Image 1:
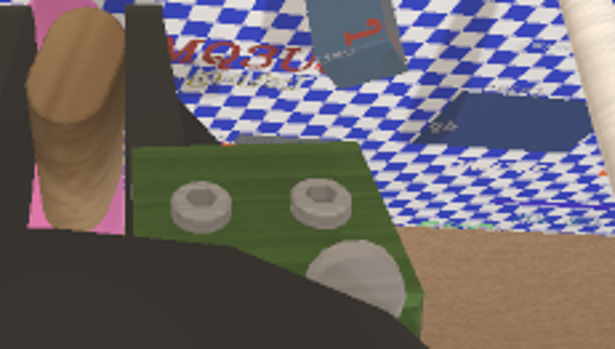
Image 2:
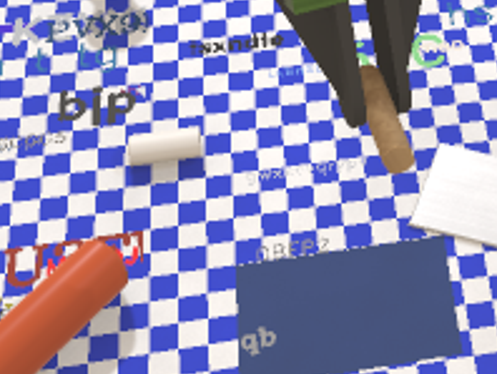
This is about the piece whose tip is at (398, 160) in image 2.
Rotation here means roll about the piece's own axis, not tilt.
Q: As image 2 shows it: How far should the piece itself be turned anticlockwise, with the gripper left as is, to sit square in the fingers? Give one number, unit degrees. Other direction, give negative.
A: -20

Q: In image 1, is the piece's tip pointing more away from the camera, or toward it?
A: away

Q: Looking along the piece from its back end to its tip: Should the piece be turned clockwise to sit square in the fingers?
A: no
